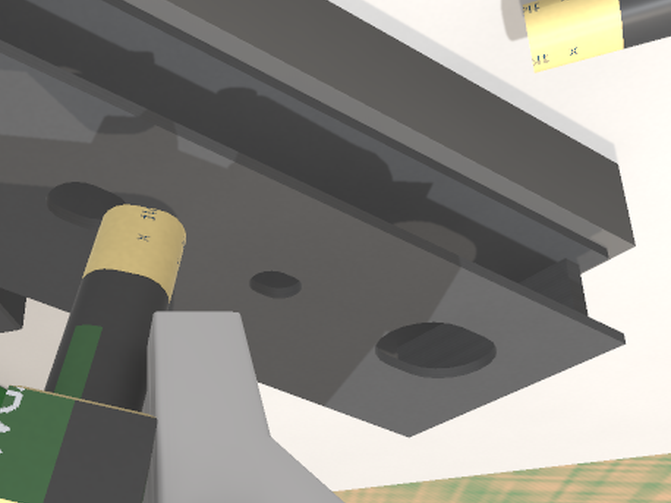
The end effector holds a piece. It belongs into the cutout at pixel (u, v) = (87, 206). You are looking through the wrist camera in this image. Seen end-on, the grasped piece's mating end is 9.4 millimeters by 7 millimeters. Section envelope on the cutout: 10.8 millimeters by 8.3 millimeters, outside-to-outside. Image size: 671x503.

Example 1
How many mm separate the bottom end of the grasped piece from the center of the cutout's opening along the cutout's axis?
12.7 mm
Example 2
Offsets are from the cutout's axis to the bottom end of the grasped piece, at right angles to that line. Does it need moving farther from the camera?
Yes.
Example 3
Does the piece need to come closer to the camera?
No.
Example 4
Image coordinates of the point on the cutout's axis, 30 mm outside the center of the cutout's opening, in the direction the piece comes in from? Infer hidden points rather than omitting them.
x=66, y=419
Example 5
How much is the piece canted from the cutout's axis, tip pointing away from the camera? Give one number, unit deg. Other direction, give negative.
12
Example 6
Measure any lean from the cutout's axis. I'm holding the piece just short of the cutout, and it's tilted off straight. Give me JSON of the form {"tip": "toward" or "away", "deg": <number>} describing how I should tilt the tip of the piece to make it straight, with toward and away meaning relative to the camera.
{"tip": "toward", "deg": 12}
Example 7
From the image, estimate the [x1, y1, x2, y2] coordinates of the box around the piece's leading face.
[101, 204, 185, 257]
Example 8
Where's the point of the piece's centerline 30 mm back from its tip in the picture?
x=78, y=448
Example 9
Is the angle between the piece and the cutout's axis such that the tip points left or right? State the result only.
Right
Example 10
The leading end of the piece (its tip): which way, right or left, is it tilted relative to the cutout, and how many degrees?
Right, 9°
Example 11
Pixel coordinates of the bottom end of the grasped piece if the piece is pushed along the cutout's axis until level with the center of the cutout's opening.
x=148, y=142
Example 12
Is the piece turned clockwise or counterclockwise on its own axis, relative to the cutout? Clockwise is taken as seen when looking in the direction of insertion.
Counterclockwise
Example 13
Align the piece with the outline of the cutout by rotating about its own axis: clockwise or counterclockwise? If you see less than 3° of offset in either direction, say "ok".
Clockwise
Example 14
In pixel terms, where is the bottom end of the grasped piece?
x=143, y=232
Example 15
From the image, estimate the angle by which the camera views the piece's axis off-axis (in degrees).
42°
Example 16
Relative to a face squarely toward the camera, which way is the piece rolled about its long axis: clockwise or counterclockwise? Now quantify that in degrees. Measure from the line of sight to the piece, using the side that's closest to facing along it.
Counterclockwise, 7°
